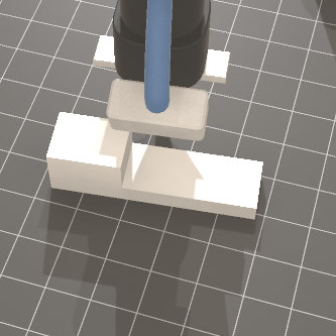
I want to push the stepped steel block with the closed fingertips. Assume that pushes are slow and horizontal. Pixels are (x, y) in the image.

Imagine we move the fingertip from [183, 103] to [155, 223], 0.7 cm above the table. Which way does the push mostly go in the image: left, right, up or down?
down

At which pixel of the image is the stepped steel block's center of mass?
[131, 165]

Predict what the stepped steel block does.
It slides, and turns clockwise by about 50° (seen from above).
